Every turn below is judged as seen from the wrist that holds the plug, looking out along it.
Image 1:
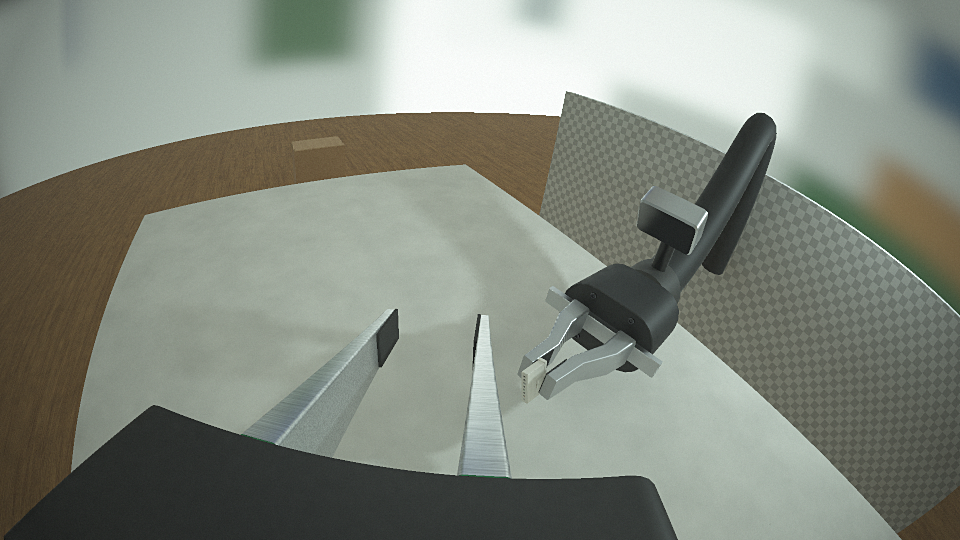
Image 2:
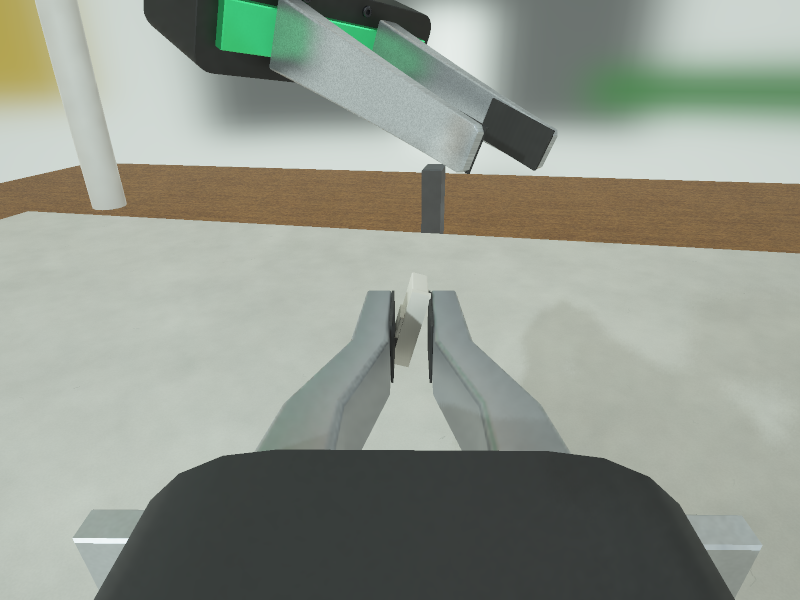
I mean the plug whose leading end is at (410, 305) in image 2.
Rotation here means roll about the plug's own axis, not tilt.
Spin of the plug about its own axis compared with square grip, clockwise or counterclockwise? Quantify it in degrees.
15° clockwise

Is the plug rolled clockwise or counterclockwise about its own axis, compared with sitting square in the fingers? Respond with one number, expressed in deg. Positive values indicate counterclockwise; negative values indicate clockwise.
-15

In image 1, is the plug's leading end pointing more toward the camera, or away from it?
toward
